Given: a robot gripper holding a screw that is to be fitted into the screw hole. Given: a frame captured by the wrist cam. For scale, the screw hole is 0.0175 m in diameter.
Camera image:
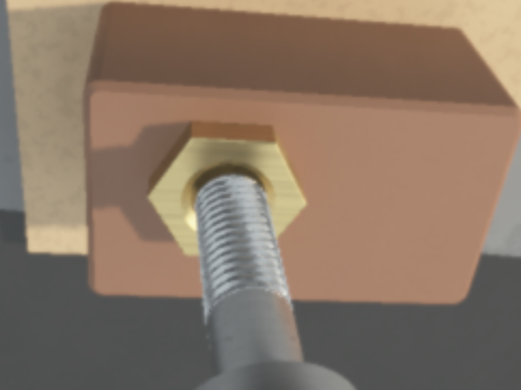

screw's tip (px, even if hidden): (230, 204)
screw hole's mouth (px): (228, 202)
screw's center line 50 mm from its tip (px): (259, 376)
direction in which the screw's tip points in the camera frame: [-0.13, -0.62, 0.77]
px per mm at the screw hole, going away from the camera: 3.7
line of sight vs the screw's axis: 35 degrees
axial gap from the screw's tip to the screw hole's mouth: 8.4 mm
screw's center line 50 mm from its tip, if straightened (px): (246, 371)
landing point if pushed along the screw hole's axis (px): (228, 183)
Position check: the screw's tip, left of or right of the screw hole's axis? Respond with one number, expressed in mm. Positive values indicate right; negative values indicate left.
0.4
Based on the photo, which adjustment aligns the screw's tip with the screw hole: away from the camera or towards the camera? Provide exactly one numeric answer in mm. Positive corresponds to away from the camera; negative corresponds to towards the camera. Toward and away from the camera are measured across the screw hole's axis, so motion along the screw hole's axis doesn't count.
4.9
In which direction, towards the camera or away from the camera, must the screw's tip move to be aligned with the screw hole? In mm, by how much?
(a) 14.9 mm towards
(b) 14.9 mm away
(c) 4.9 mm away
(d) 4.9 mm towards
c
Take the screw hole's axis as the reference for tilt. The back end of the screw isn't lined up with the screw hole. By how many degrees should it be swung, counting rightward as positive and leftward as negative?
-2°
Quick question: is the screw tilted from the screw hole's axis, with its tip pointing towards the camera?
yes
